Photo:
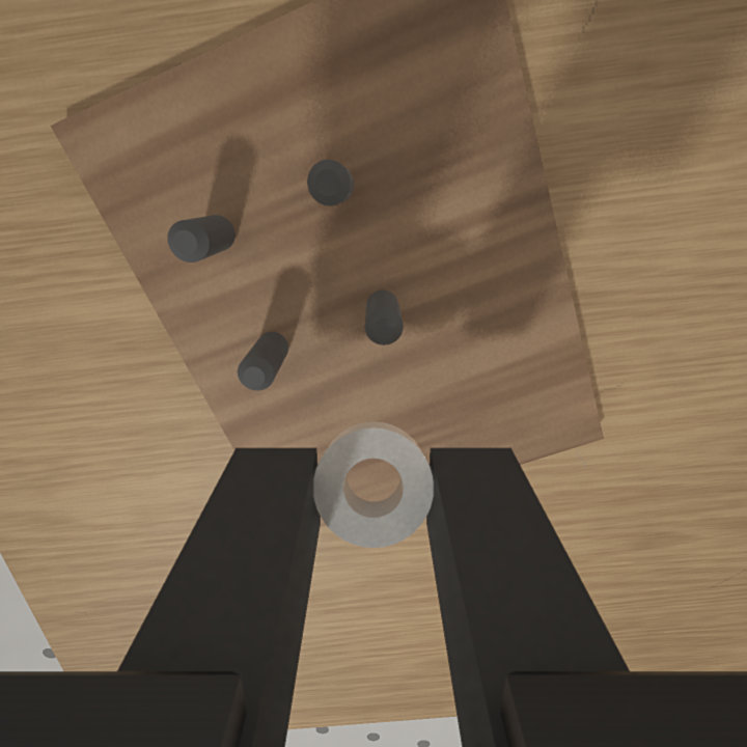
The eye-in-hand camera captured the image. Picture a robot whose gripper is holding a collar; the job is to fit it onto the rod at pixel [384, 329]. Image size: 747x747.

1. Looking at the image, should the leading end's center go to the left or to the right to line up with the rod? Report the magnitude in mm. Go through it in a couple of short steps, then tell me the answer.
Leading end at [373, 475], rod at [384, 329]
Gap along the axis ≈ 10.5 mm
Pushed straight on, it lands at [373, 444]
Its miss has a component of 13.5 px to the left
Scale that way ≈ 5.3 px/mm
Offset = 13.5 / 5.3 = 2.5 mm
Answer: Right, 2.5 mm
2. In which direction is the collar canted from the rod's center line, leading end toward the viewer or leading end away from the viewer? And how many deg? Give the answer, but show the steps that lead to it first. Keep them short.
If it were straight, the collar would be seen about 34° from end-on
It's seen about 13° from end-on
Its rear end leans 34 - 13 = 21° toward the viewer, so its leading end points away from the viewer
Answer: Away, 21°
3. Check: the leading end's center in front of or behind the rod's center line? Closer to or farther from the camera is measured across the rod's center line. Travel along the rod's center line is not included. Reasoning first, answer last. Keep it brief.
Leading end at [373, 475], rod at [384, 329]
Gap along the axis ≈ 10.5 mm
Pushed straight on, it lands at [373, 444]
Its miss has a component of 114.8 px away from the viewer
Scale that way ≈ 4.85 px/mm
Offset = 114.8 / 4.85 = 23.7 mm
Answer: Behind
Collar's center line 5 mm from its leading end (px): [373, 482]
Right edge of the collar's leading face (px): [427, 473]
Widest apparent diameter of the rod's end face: 22 px
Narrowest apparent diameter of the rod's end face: 21 px
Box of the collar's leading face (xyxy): [320, 421, 427, 528]
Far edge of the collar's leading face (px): [375, 528]
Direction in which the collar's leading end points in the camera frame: [0.01, -0.01, 1.00]
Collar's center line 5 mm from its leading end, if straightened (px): [373, 492]
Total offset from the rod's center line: 23.8 mm
